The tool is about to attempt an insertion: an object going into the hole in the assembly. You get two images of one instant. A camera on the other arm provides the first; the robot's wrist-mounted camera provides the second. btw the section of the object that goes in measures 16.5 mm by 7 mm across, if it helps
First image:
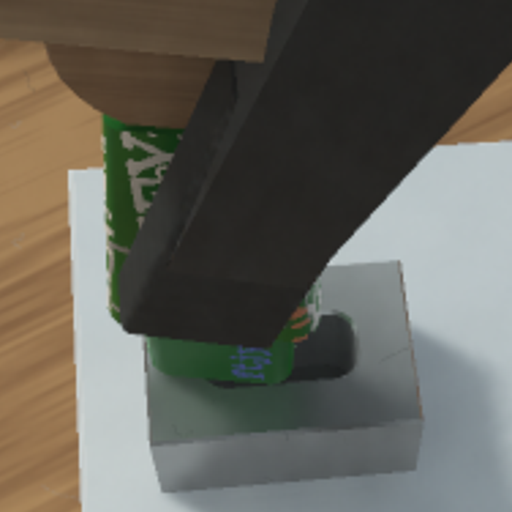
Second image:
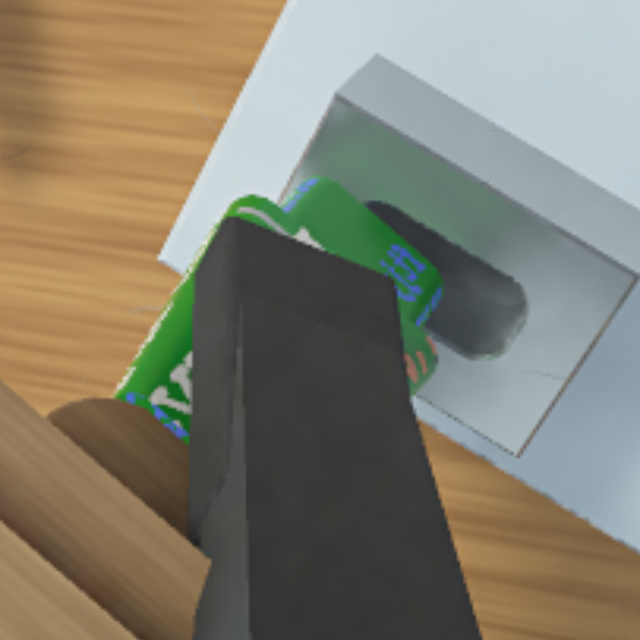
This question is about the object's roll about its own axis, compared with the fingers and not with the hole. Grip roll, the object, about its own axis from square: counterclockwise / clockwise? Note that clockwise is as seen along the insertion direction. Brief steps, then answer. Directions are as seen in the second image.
Across its tip, its midline runs from [300, 192] to [428, 304]
Square in the fingers, that would run from [292, 204] to [437, 293]
So it's rolled about 11° clockwise
=> clockwise
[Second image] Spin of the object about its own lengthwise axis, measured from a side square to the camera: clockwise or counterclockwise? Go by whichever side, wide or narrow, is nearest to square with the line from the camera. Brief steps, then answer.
Across its tip, its midline runs from [300, 192] to [428, 304]
Square to the camera, that would run from [297, 195] to [431, 302]
So it's rolled about 3° clockwise
=> clockwise
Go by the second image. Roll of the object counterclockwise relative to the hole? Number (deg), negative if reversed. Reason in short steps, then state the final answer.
Across its tip, its midline runs from [300, 192] to [428, 304]
Matched to the hole, that would run from [292, 204] to [437, 293]
So it's rolled about 11° clockwise
=> -11
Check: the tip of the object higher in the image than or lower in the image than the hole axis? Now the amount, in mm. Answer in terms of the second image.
higher, 2.5 mm
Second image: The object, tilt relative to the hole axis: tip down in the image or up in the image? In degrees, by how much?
up, 1°
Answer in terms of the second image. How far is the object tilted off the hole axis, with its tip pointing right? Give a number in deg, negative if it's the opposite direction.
+1
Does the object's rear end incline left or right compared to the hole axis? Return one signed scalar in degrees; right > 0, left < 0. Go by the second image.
-1
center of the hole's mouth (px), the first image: [279, 348]
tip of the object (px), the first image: [223, 354]
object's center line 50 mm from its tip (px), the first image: [182, 68]
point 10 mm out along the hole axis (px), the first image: [277, 303]
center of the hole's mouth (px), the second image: [428, 281]
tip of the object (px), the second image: [364, 248]
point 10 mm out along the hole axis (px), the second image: [399, 323]
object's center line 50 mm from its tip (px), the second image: [156, 505]
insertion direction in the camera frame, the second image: [0.33, -0.42, 0.84]
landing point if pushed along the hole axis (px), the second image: [365, 247]
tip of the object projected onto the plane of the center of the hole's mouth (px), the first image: [223, 355]
